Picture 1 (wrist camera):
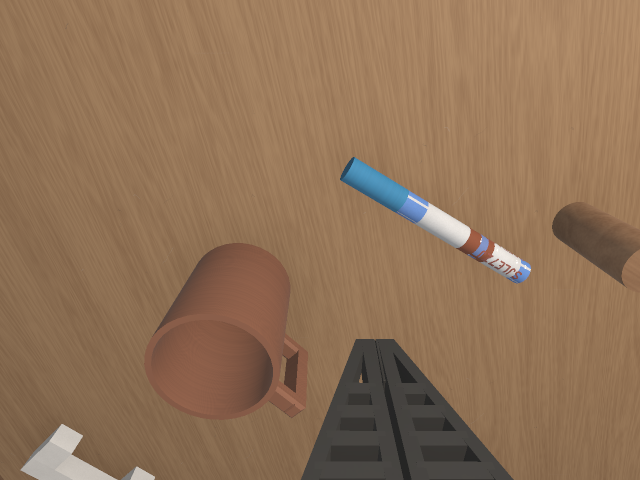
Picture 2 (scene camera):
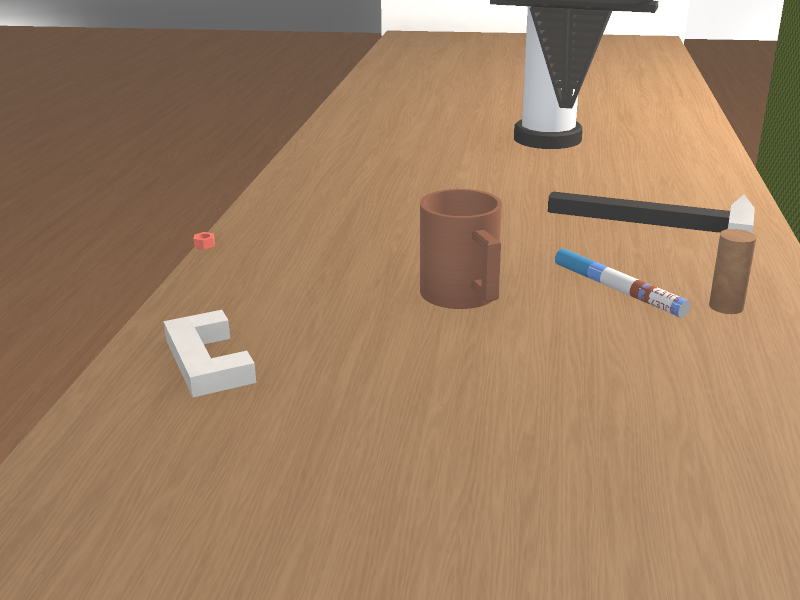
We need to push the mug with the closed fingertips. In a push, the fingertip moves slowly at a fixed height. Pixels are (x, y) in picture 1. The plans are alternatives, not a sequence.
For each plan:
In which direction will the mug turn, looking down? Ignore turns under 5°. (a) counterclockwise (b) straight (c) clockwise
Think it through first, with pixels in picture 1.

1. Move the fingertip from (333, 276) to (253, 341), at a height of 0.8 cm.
Center of mass: (238, 323)
Looking along the push, its line passes 2.8 cm left of the center of mass.
Pushing on the left turns it clockwise.
Answer: c

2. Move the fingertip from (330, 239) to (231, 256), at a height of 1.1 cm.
Center of mass: (238, 323)
Looking along the push, its line passes 3.6 cm right of the center of mass.
Pushing on the right turns it counterclockwise.
Answer: a

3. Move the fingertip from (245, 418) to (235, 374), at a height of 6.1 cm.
Center of mass: (238, 323)
The line of the push goes through the center of mass.
That leaves almost no lever to turn it.
Answer: b
